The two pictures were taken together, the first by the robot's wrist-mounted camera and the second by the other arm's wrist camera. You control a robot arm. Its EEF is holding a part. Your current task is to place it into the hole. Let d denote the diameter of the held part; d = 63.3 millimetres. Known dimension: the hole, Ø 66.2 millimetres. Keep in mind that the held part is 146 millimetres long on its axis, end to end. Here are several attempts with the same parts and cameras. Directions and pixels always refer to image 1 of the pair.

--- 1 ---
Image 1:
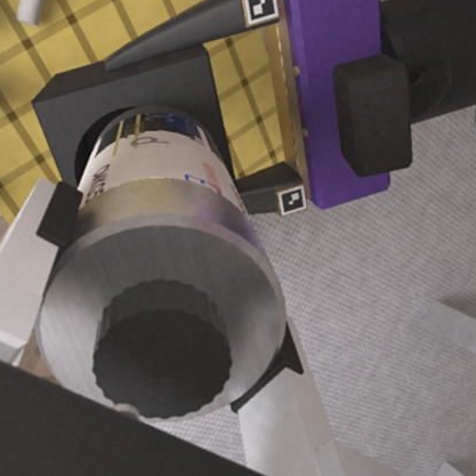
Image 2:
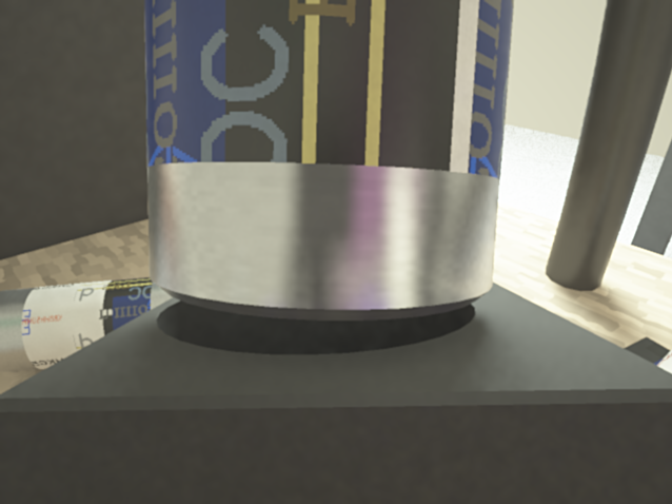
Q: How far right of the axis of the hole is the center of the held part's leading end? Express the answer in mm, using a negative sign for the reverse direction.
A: 8

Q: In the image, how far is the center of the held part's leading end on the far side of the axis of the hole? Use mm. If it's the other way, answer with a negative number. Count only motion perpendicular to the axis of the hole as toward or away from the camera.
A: -4

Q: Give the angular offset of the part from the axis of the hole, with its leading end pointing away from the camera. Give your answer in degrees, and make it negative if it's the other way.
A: 3

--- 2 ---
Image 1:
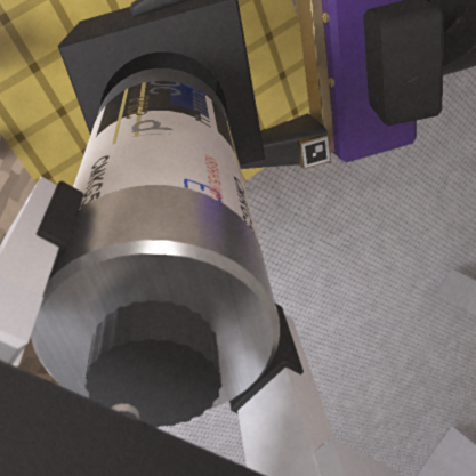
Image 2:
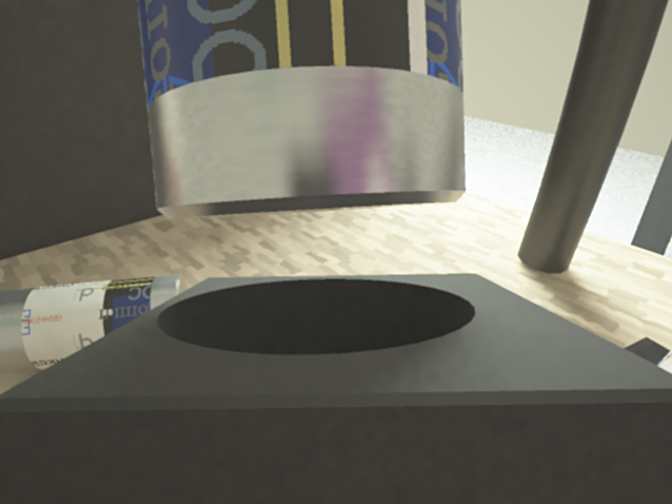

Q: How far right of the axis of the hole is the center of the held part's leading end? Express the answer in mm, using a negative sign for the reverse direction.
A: -1

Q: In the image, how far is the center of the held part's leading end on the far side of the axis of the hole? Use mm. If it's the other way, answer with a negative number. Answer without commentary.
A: 0

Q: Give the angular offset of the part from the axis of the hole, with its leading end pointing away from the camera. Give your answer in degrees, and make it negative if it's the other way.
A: -2

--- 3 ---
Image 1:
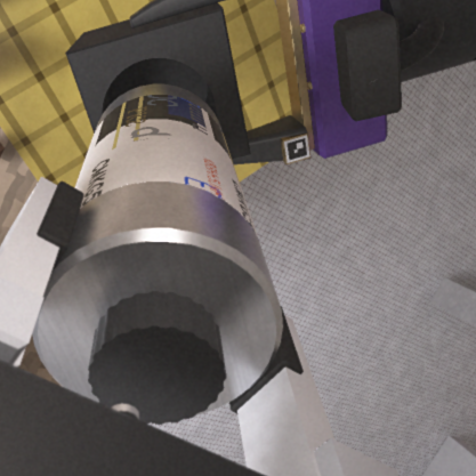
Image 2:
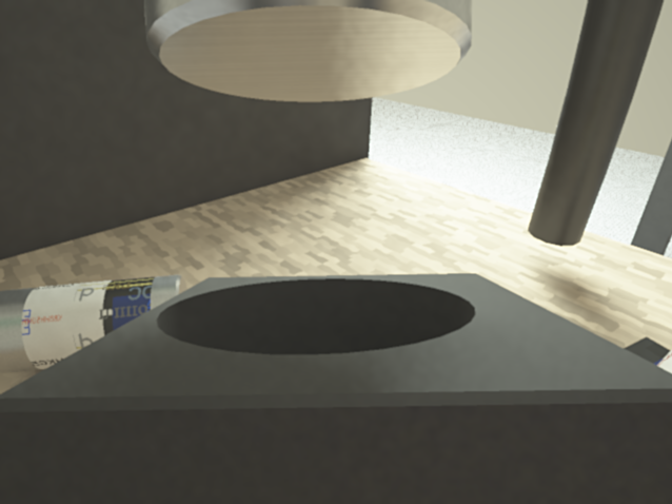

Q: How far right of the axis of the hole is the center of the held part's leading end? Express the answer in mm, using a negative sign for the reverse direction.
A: 0

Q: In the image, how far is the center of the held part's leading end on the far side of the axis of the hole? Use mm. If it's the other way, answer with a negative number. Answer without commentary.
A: 0

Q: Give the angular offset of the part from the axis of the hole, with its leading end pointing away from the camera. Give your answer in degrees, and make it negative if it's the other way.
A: 0

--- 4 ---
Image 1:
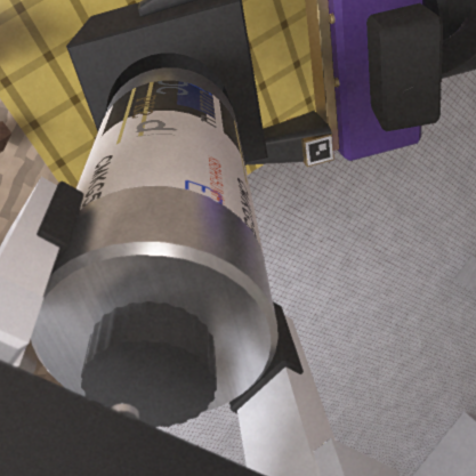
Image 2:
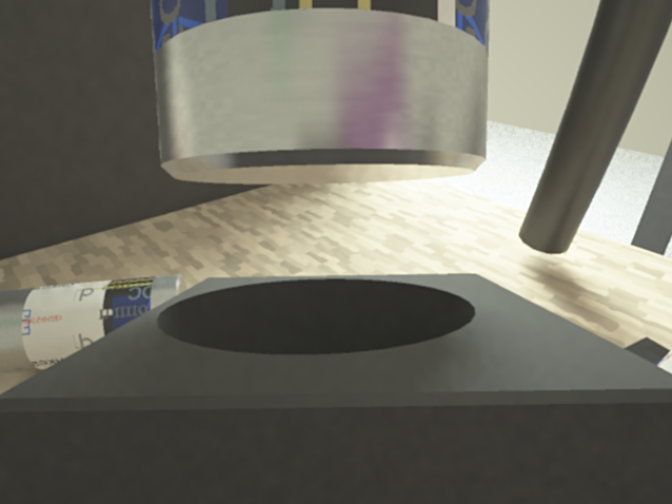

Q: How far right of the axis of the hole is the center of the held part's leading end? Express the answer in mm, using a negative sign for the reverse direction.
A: 2

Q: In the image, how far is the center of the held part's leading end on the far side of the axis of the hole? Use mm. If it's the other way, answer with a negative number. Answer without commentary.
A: -3

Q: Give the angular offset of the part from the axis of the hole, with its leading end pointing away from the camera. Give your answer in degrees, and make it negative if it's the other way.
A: 0
